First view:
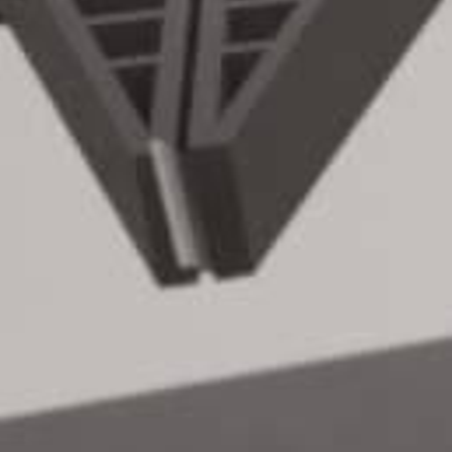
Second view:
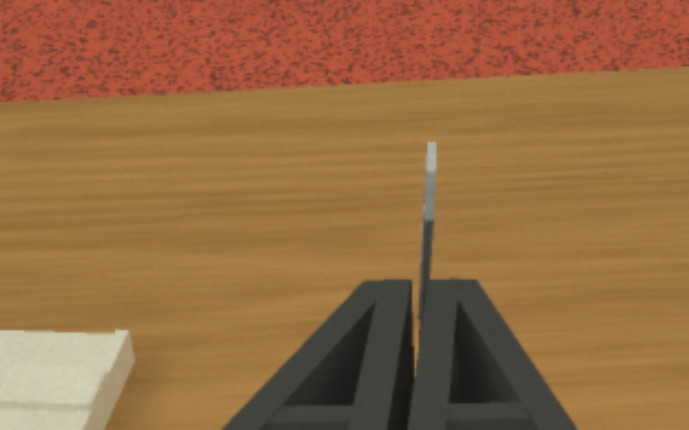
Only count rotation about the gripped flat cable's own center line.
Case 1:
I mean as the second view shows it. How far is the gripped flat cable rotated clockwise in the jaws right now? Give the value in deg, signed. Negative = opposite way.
5.3
